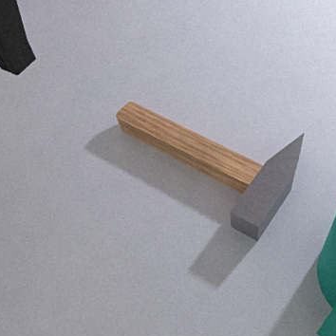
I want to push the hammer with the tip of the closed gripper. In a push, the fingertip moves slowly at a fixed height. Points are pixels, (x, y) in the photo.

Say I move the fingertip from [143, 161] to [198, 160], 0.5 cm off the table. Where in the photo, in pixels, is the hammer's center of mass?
[261, 186]

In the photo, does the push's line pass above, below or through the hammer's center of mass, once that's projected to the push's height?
Above it

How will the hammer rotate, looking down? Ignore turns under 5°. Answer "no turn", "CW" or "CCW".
CW
